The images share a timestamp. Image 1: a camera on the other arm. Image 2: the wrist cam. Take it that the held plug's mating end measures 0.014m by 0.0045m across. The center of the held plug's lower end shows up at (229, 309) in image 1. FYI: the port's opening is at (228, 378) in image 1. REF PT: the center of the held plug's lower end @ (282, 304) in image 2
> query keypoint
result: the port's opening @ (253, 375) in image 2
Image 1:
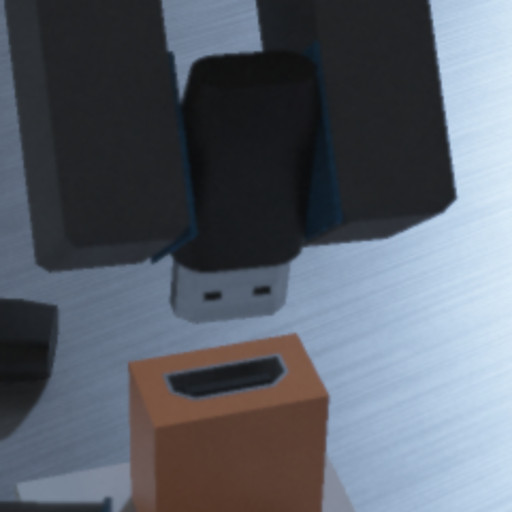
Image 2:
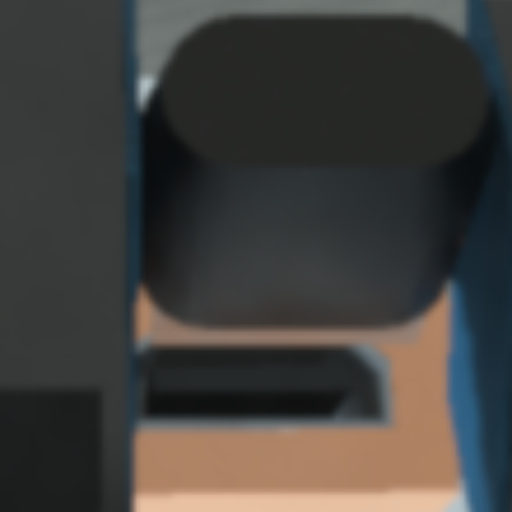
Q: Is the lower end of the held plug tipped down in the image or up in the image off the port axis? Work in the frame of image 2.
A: Down

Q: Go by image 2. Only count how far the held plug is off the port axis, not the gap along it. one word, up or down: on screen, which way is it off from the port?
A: up

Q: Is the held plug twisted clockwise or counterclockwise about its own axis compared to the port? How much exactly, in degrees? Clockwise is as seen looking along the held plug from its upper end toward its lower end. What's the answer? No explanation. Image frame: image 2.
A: 1° clockwise

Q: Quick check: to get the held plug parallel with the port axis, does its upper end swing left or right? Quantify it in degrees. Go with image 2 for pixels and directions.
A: 3° right
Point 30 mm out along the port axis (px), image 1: (232, 180)
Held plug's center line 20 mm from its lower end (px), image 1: (243, 174)
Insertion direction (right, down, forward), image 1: [-0.03, 0.79, 0.61]
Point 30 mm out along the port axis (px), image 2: (317, 237)
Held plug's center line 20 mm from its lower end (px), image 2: (305, 188)
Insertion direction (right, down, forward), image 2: [-0.07, 0.42, 0.90]
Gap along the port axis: 12.0 mm
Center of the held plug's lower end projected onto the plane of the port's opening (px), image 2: (259, 355)
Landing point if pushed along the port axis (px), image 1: (227, 384)

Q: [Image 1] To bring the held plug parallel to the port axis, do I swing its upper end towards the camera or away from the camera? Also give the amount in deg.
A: 1° away

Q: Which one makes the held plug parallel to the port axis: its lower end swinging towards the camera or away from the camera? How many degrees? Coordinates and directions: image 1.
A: 1° towards
